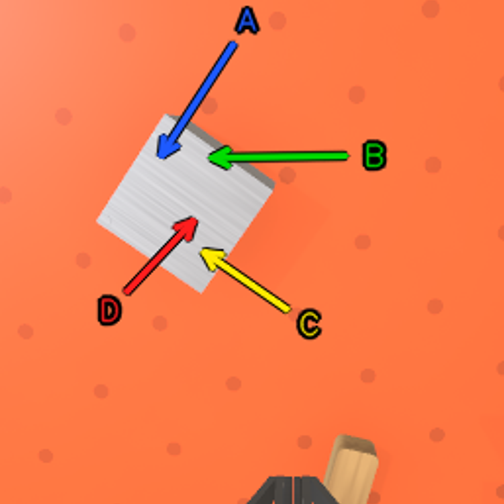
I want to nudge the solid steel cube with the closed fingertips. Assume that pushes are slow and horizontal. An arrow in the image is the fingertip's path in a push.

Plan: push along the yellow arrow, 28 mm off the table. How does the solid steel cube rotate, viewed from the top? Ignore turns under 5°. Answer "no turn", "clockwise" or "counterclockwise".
clockwise
